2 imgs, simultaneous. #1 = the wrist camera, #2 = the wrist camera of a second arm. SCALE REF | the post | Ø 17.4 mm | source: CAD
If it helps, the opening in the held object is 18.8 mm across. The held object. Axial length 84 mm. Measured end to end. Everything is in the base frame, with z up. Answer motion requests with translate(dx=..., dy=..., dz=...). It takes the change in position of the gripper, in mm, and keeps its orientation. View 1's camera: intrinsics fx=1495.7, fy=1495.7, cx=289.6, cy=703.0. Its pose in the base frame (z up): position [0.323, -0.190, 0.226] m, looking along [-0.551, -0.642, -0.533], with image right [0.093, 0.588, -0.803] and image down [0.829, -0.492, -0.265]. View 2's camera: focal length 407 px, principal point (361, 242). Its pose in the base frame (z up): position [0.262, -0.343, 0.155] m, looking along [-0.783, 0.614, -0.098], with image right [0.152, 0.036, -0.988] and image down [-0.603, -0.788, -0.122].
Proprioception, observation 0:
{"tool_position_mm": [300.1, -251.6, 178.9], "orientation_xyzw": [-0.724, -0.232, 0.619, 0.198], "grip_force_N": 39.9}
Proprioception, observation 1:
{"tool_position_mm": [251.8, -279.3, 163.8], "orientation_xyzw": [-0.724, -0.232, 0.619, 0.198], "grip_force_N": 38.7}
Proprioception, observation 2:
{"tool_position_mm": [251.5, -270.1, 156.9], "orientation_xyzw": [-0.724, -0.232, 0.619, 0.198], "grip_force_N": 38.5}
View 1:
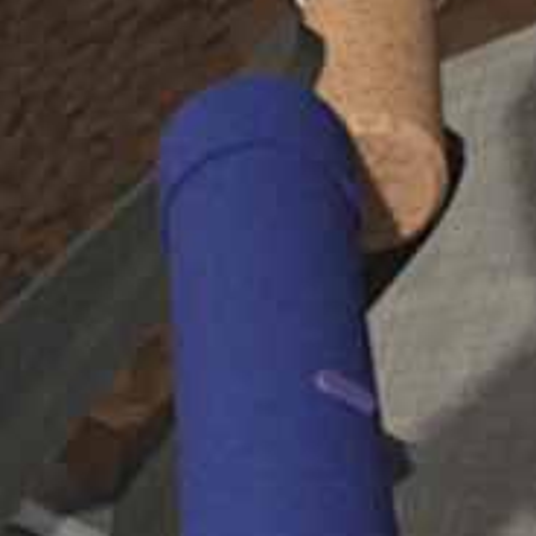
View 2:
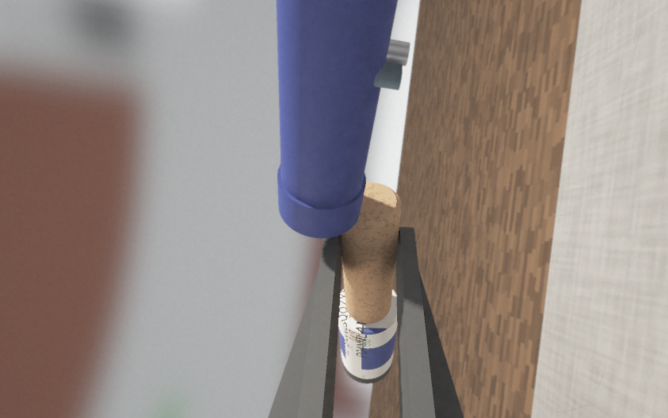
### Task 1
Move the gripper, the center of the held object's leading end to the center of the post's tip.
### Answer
translate(dx=0.4, dy=4.2, dz=-13.3)

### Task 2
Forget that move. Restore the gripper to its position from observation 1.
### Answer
translate(dx=0.3, dy=-9.2, dz=6.9)

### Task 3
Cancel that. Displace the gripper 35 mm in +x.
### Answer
translate(dx=35.0, dy=0.0, dz=0.0)
